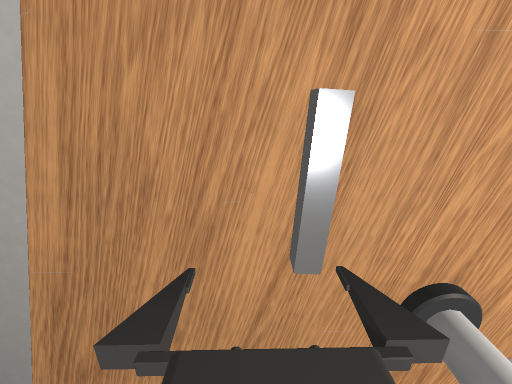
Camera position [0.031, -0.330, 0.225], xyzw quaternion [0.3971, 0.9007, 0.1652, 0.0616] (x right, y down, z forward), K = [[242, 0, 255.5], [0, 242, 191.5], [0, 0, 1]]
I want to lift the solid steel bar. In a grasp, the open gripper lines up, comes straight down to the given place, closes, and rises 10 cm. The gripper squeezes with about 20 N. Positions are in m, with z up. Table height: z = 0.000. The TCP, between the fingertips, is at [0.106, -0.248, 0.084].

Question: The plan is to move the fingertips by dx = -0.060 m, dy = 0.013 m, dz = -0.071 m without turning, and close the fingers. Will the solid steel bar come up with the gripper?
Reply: Yes

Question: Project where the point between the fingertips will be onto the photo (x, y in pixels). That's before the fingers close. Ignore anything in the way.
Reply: [315, 188]

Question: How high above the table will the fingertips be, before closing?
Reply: 0.013 m

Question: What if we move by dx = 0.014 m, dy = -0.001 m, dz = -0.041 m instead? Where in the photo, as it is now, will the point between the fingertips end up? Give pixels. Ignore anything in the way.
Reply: [251, 248]

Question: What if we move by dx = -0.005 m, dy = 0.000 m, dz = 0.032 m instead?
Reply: [275, 299]
